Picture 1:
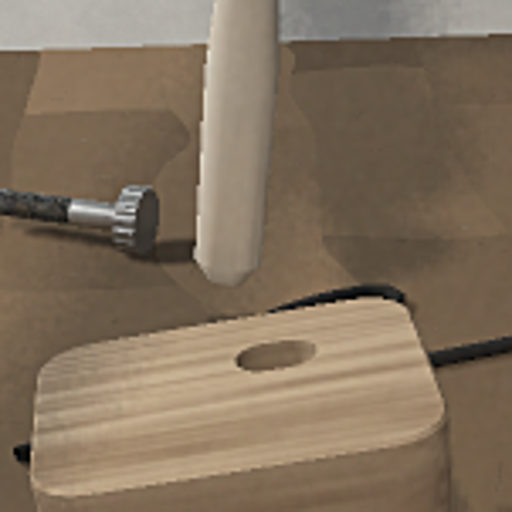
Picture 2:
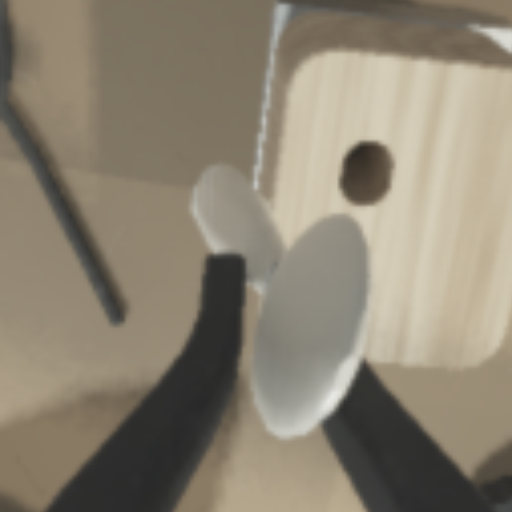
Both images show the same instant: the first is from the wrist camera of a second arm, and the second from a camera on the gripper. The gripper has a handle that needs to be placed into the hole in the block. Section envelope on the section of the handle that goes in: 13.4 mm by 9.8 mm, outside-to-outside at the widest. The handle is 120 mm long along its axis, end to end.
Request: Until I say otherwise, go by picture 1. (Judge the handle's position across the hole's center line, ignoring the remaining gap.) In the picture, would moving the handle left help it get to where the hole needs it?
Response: No
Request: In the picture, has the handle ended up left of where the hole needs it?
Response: Yes
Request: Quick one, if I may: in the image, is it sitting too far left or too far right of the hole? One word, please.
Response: left
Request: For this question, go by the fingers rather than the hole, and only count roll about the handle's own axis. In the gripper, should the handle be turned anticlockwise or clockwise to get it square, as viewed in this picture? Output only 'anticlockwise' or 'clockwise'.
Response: anticlockwise
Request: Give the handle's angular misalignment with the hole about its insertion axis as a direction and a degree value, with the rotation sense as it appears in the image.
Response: clockwise 18 deg
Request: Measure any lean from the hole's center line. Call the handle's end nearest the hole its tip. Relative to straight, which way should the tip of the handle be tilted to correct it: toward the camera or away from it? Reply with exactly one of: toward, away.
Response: toward
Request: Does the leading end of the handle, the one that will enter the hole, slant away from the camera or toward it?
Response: away
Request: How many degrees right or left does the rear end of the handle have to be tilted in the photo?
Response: 11° left.
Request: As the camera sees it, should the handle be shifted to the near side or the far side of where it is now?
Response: the near side
